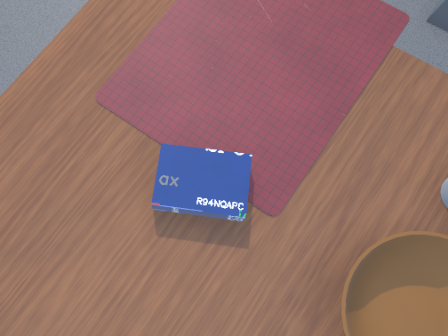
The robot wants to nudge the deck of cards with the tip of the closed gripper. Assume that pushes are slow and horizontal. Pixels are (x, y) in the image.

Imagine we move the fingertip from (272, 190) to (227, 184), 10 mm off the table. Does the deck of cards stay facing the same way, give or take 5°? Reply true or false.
true
